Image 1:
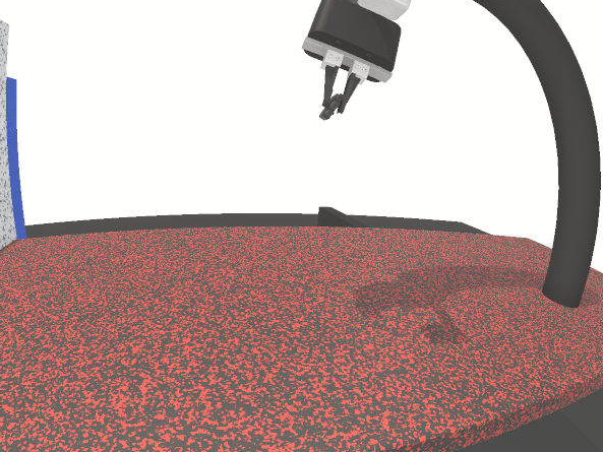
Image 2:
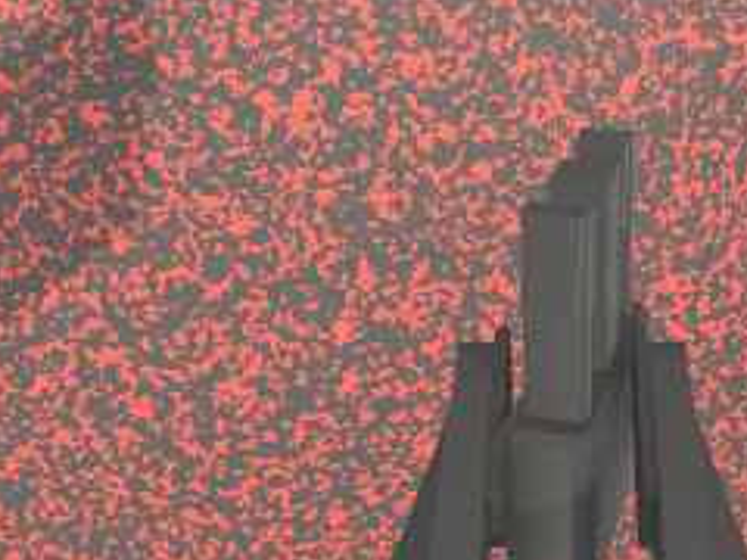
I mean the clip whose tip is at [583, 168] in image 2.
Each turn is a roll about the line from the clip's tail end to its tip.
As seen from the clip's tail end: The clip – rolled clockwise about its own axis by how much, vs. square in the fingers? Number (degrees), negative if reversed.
-13
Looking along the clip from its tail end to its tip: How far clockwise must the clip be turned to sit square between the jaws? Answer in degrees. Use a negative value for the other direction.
13
